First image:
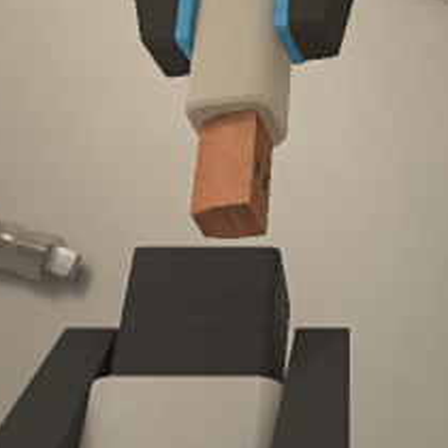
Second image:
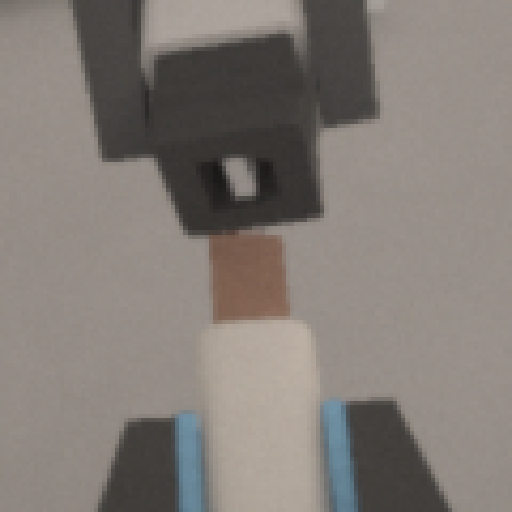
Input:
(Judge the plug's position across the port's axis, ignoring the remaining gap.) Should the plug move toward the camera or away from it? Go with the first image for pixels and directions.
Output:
toward
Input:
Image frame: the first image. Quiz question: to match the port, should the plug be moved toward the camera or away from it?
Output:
Toward it
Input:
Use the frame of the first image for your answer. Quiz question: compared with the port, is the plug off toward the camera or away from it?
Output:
Away from it
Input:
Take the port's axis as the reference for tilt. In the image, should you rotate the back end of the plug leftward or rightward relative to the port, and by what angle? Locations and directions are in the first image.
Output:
Rightward, 2°
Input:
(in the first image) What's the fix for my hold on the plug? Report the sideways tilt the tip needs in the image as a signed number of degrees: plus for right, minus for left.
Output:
-2°
